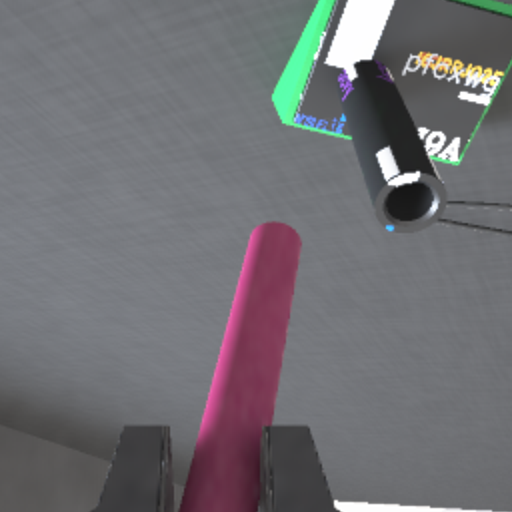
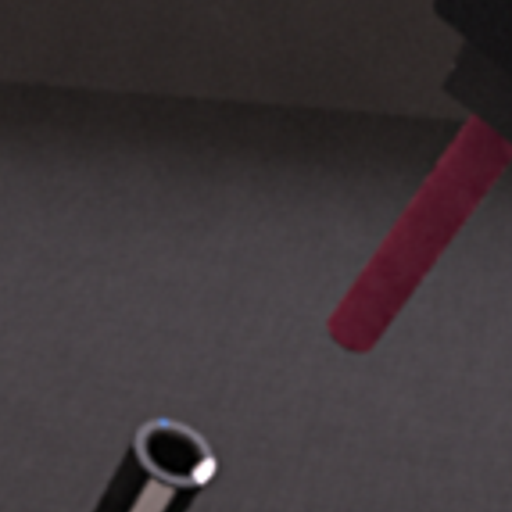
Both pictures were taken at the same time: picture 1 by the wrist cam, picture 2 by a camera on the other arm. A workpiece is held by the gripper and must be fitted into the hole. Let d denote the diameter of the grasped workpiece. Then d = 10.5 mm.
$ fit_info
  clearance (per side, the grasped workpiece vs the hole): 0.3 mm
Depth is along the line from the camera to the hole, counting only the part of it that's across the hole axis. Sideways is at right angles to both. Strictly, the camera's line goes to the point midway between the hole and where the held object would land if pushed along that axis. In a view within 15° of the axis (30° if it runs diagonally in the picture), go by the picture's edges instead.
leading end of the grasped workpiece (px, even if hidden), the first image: [276, 239]
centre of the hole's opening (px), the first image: [410, 204]
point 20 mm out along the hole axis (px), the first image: [430, 254]
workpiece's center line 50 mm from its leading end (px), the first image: [234, 433]
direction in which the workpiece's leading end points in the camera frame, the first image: [0.19, -0.63, 0.76]
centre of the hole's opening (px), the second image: [174, 452]
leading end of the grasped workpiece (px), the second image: [346, 339]
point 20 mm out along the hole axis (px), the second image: [212, 387]
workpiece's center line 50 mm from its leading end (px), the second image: [492, 136]
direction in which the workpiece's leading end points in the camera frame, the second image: [-0.38, 0.70, 0.60]
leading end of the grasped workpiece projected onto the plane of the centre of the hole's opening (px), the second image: [296, 413]
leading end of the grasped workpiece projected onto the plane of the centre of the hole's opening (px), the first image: [269, 180]
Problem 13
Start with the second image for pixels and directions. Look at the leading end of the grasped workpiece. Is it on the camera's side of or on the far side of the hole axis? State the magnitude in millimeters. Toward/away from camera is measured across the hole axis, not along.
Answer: far side, 29.4 mm
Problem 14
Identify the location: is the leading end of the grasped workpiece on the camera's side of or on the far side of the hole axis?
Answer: far side
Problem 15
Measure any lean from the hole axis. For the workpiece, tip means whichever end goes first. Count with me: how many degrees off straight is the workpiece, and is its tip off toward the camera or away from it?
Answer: 11 degrees, toward the camera.
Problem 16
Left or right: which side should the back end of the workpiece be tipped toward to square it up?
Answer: Left
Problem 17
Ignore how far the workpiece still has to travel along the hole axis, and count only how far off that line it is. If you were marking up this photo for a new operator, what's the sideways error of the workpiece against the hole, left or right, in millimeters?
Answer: Right, 16.8 mm
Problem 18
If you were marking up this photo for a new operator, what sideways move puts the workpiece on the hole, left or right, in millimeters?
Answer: Left, 16.8 mm
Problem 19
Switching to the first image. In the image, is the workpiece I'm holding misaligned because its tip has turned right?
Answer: Yes
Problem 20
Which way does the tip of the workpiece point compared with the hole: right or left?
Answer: Right
